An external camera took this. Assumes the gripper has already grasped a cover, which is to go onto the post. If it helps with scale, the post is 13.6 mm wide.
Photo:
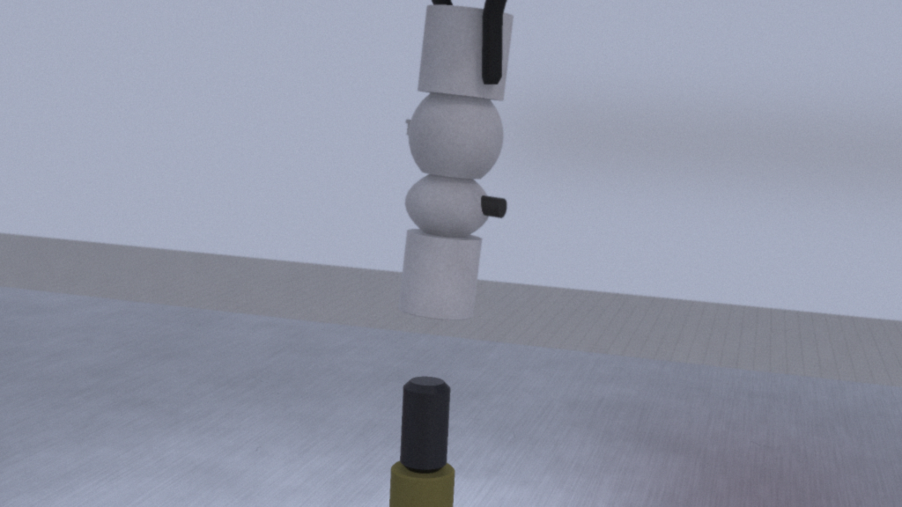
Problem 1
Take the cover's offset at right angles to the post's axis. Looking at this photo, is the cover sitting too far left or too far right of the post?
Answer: It's sitting too far right.
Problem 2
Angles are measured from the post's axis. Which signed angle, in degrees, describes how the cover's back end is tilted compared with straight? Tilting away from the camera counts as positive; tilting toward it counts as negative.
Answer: +2°
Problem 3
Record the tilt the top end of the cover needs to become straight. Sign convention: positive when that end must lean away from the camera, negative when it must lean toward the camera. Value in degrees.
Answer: -2°
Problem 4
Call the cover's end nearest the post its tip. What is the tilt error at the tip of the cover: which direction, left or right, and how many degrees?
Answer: Left, 4°
